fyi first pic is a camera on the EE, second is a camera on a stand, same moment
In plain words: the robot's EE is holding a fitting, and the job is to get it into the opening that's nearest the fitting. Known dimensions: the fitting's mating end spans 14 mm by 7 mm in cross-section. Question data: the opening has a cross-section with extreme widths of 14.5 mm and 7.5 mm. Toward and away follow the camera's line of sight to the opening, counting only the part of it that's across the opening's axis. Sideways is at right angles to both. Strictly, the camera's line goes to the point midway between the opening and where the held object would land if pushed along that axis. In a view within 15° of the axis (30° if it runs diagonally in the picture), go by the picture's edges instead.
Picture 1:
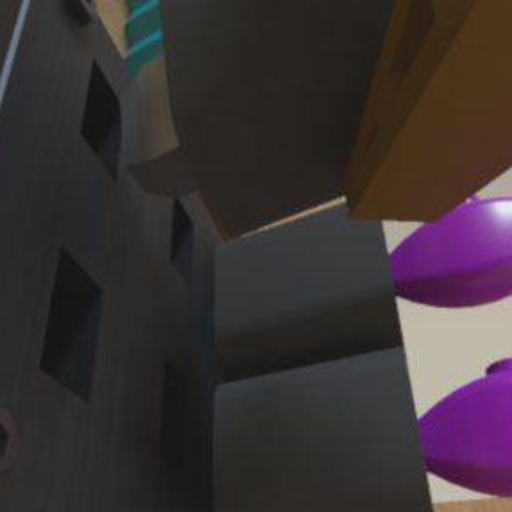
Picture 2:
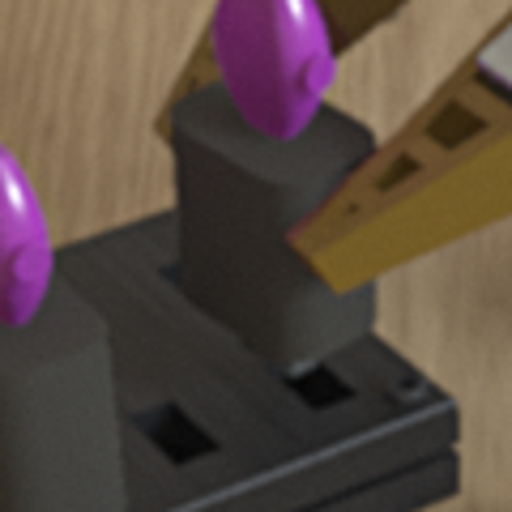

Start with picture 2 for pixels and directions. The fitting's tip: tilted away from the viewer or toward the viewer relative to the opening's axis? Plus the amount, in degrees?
Away, 2°
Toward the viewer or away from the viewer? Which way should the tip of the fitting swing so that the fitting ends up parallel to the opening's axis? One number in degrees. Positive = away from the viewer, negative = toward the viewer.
-2
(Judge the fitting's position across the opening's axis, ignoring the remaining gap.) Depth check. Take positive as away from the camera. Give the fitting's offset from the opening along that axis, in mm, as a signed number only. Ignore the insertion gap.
+2.3
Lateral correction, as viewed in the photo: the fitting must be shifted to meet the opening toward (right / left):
Right
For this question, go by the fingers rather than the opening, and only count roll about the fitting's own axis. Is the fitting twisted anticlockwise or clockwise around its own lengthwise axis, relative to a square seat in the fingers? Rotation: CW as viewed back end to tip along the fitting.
Anticlockwise
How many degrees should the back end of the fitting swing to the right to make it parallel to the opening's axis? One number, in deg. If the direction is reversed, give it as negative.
-1
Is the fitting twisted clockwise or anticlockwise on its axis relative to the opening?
Anticlockwise
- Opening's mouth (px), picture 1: [104, 120]
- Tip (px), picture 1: [133, 147]
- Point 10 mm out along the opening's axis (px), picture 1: [175, 83]
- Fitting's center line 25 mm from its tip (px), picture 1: [341, 41]
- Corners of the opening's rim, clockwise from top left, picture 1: [93, 56], [125, 109], [115, 183], [80, 133]
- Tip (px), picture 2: [280, 354]
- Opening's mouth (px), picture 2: [310, 380]
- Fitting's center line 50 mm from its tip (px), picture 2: [269, 44]
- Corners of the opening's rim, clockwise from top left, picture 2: [262, 365], [306, 348], [360, 395], [315, 412]
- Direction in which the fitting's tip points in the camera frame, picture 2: [0.00, 0.74, 0.67]
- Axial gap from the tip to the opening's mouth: 3.1 mm
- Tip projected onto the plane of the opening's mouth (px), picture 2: [281, 372]
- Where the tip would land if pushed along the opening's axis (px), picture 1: [112, 157]
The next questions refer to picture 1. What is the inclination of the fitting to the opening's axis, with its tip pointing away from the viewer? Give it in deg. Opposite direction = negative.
-2
